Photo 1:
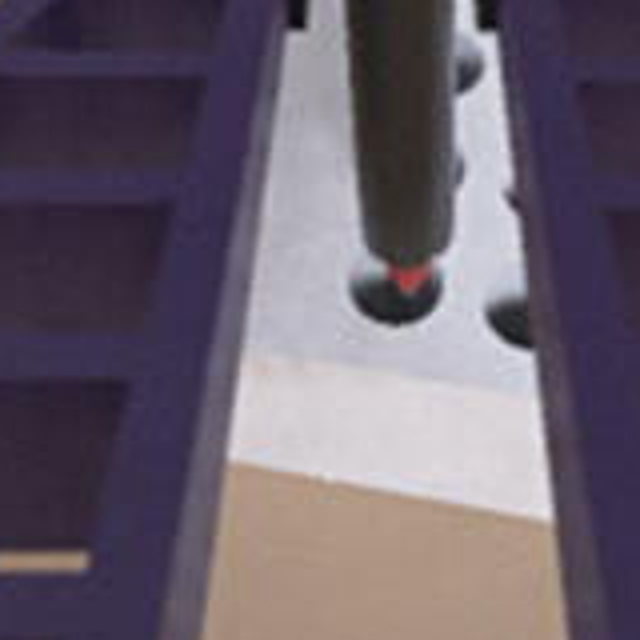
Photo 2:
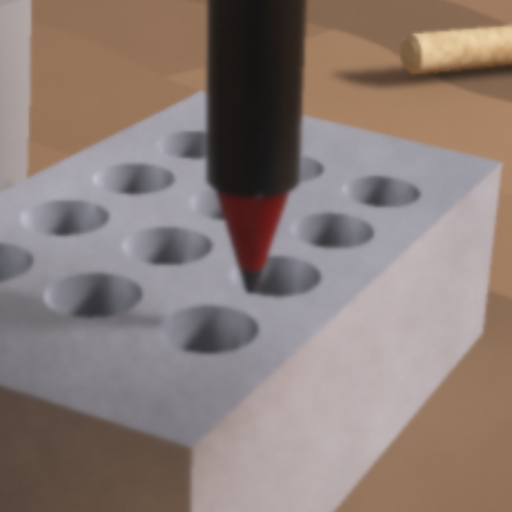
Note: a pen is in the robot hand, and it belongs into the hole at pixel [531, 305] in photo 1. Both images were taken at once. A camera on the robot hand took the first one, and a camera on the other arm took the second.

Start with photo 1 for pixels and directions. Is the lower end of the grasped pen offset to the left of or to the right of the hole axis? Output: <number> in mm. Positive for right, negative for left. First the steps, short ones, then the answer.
Bottom at [409, 294], hole at [531, 305]
Gap along the axis ≈ 4.7 mm
Pushed straight in, it lands at [409, 315]
Its miss has a component of 121.0 px left
Scale that way ≈ 9.04 px/mm
Offset = 121.0 / 9.04 = 13.4 mm
Answer: -13.4

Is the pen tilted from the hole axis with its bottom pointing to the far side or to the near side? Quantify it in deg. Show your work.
If it were straight, the pen would be seen about 29° from end-on
It's seen about 29° from end-on
Its rear end leans 29 - 29 = 0°
Answer: 0°

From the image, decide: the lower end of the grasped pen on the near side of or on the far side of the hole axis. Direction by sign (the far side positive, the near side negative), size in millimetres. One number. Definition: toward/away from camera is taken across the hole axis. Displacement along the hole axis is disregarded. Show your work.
Photo 1: bottom at [409, 294], hole at [531, 305]
Photo 2: bottom at [250, 292], hole at [276, 275]
Let g be the gap along the axis, d the offset away from photo 1's camera, and s the offset to the right in photo 1
s ≈ -13.4 mm
In photo 1 it looks -0.8 mm out along the axis: 0.48 g + 0.87 d + 0.06 s = -0.8
In photo 2 it looks -1.9 mm out along the axis: 0.89 g + 0.17 d + 0.42 s = -1.9
Solving: g = 4.7 mm, d = -2.6 mm
Answer: -2.6
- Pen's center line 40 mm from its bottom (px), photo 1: [402, 71]
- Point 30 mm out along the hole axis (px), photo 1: [548, 152]
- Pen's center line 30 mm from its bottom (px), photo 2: [256, 33]
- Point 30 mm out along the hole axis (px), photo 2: [286, 38]
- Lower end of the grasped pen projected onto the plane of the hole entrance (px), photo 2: [249, 329]

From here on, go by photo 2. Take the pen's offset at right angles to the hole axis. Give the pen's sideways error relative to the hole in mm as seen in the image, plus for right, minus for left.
-2.9 mm
